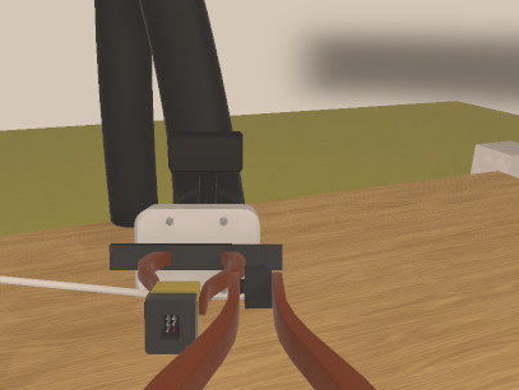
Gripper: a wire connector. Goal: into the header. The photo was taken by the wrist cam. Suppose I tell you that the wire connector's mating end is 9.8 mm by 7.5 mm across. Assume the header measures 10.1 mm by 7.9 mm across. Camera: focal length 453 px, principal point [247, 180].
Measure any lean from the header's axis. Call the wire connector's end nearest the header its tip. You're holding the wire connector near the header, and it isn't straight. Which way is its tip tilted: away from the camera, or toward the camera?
away

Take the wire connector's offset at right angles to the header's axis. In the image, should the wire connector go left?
Yes

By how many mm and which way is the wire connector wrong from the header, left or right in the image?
27.0 mm right

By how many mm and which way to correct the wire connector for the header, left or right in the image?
27.0 mm left

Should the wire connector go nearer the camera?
No
